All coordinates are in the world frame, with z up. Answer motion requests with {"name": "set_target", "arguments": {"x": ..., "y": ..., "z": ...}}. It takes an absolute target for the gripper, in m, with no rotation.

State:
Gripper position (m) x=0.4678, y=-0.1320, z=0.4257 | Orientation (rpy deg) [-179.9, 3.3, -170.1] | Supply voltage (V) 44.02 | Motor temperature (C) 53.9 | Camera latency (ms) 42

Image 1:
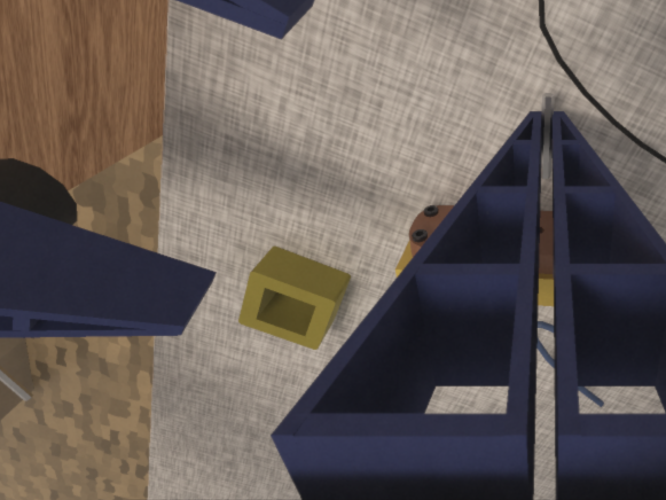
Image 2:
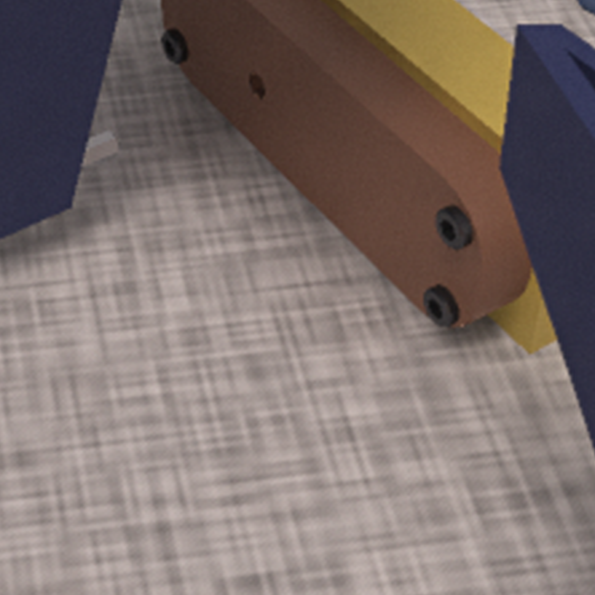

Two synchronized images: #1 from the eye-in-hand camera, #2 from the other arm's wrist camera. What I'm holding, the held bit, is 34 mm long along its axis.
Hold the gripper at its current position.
{"name": "set_target", "arguments": {"x": 0.4678, "y": -0.1320, "z": 0.4257}}
